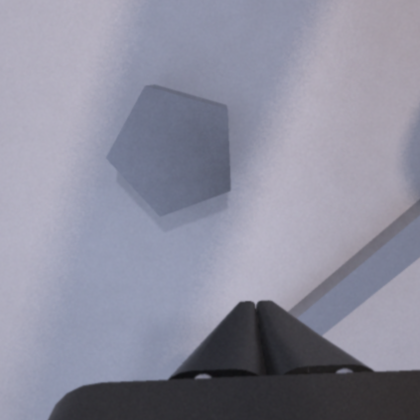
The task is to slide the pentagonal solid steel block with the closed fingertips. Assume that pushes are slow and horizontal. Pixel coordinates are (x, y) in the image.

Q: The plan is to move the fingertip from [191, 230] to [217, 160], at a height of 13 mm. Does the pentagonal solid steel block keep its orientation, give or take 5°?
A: No
